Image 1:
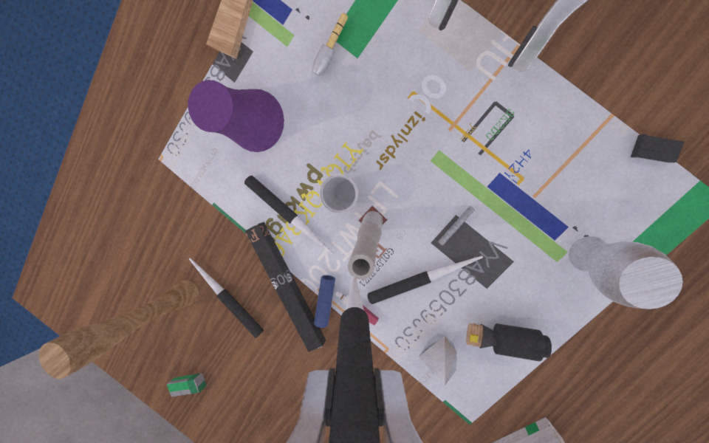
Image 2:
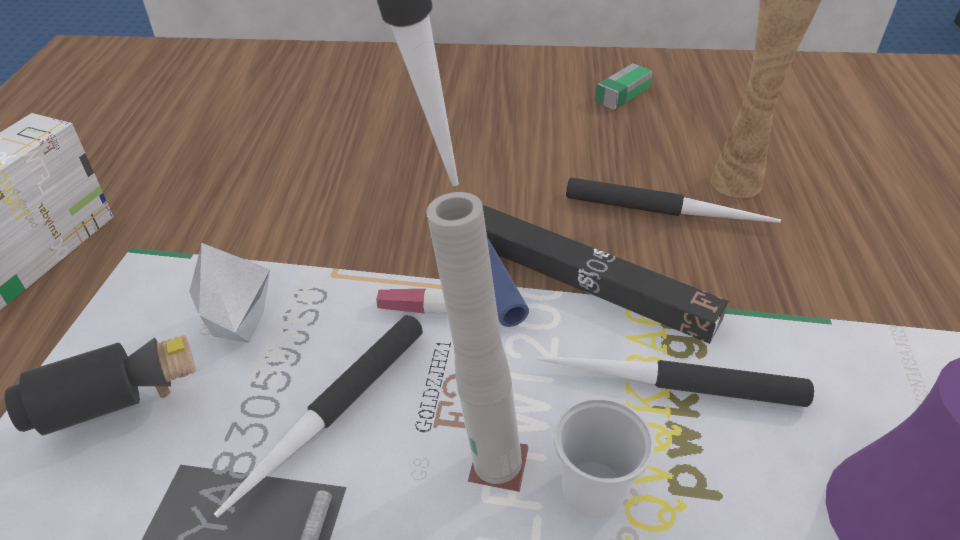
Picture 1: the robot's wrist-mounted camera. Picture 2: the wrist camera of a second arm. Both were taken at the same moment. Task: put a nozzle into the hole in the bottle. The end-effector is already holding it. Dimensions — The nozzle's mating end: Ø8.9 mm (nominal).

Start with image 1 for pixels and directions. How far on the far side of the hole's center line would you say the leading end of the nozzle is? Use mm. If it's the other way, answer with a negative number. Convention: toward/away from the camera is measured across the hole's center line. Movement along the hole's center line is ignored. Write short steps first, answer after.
Image 1: leading end at [354, 277], hole at [360, 267]
Image 2: leading end at [455, 184], hole at [454, 208]
Let g be the gap along the axis, d the offset away from image 1's camera, and s the offset to the right in image 1
s ≈ -2.0 mm
In image 1 it looks 6.1 mm out along the axis: 0.38 g + 0.93 d + 0.01 s = 6.1
In image 2 it looks 6.5 mm out along the axis: 0.81 g + 0.58 d - 0.08 s = 6.5
Solving: g = 4.4 mm, d = 4.8 mm
Answer: 4.8

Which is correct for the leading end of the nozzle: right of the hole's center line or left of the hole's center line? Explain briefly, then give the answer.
Leading end at [354, 277], hole at [360, 267]
Gap along the axis ≈ 4.2 mm
Pushed straight in, it lands at [355, 274]
Its miss has a component of 3.5 px left
Scale that way ≈ 1.76 px/mm
Offset = 3.5 / 1.76 = 2.0 mm
Answer: Left

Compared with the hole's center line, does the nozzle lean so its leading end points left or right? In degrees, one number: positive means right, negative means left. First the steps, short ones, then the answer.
Leading end at [354, 277]
50 mm back along its center line: [354, 319]
If it were straight, that would be at [340, 326]
The difference has a component of 12.0 px right
At about 2.49 px/mm, that's 12.0 / 2.49 = 4.8 mm
Its rear end leans asin(4.8 / 50) = 6° that way, so its leading end points left
Answer: -6
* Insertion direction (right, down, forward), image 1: [0.11, -0.23, 0.97]
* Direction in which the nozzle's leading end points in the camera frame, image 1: [0.00, -0.17, 0.99]
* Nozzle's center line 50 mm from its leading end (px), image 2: [407, 12]
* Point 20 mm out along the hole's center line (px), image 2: [443, 144]
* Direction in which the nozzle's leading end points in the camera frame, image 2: [0.18, 0.66, 0.73]
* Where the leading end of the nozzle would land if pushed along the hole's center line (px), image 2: [457, 196]
